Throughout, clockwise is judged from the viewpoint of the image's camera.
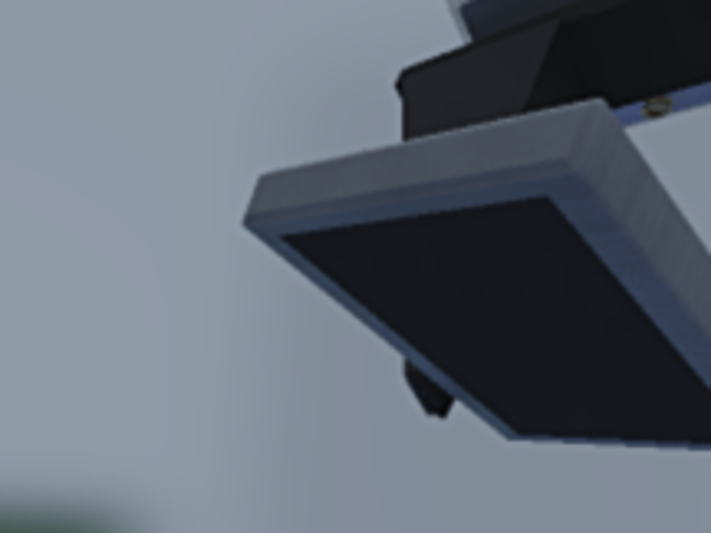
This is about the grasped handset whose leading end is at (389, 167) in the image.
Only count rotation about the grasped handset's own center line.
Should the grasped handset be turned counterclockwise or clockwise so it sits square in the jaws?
Counterclockwise
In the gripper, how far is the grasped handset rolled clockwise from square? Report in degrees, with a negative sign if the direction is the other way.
+7
